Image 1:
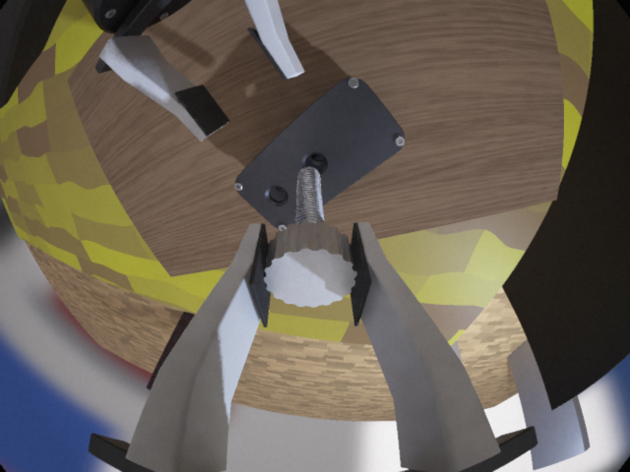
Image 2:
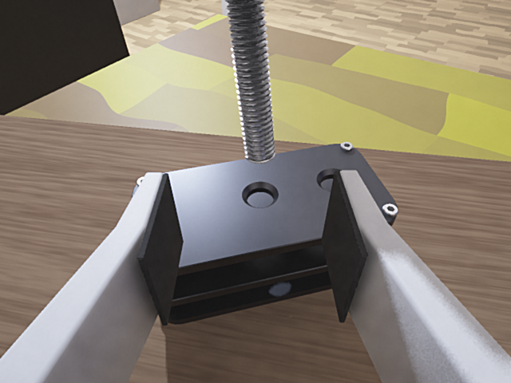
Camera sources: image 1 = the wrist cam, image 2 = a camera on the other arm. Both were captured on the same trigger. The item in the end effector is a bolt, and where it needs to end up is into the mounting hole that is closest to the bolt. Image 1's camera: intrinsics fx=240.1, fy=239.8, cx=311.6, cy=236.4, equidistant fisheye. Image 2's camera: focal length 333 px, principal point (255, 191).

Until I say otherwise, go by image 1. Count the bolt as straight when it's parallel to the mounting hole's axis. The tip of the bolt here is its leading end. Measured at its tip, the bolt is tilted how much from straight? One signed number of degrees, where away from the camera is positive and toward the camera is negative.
-3°
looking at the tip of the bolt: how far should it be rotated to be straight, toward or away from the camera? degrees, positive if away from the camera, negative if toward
+3°
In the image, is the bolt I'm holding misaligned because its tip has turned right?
No
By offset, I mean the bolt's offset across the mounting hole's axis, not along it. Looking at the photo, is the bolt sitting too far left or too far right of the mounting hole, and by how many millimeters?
Too far left, 1 mm
